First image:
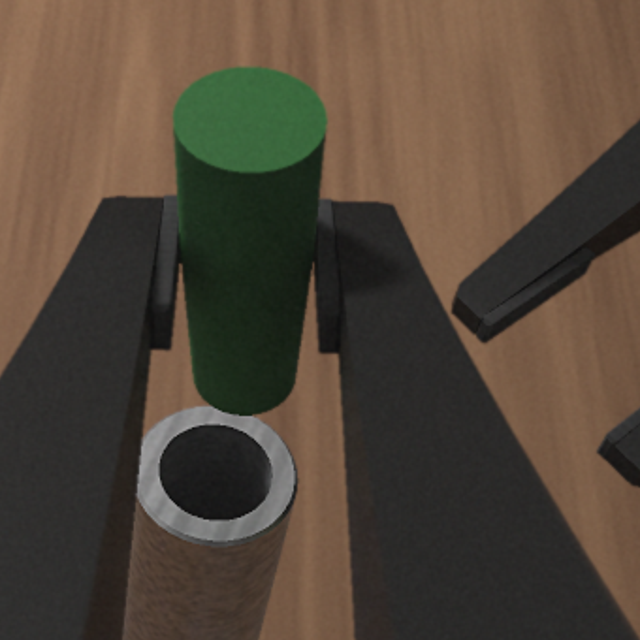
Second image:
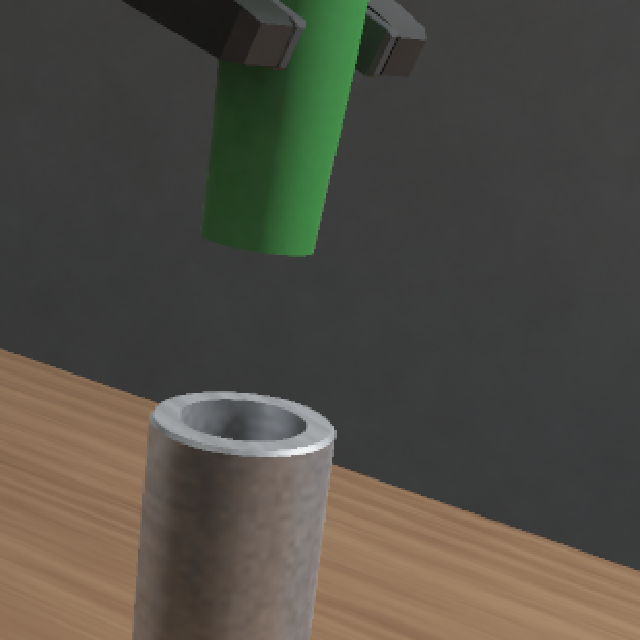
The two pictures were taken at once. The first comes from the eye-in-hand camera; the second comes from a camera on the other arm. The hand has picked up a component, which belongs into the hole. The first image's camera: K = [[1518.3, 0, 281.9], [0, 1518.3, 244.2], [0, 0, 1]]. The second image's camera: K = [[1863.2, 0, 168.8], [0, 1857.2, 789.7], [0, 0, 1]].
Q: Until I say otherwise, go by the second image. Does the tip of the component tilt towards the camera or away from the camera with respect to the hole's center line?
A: Towards
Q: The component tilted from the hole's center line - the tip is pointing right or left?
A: Left
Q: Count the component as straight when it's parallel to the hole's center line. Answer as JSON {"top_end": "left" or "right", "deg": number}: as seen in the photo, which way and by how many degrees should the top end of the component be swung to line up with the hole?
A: {"top_end": "left", "deg": 4}
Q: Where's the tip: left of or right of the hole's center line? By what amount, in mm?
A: Left, 0.3 mm
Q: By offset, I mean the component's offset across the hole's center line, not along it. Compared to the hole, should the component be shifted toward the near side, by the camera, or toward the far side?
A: Toward the far side, 1.1 mm.
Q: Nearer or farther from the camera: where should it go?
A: farther
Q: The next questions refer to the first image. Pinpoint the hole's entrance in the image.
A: [215, 471]
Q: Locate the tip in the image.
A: [244, 373]
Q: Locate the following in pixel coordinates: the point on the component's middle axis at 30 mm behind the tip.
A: [249, 141]
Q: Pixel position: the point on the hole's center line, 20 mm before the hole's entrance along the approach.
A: [238, 348]
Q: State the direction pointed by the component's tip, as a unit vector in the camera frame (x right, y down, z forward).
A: [-0.03, 0.67, 0.74]
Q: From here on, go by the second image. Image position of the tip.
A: [257, 243]
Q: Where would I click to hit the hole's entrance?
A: [242, 420]
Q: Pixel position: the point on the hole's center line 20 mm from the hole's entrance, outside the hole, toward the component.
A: [265, 191]
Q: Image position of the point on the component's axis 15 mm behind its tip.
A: [287, 56]
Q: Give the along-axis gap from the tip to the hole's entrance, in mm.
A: 15.9 mm
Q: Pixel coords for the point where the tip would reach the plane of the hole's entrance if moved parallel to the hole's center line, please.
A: [239, 423]
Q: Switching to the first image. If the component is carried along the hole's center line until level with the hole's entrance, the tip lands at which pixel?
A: [226, 468]
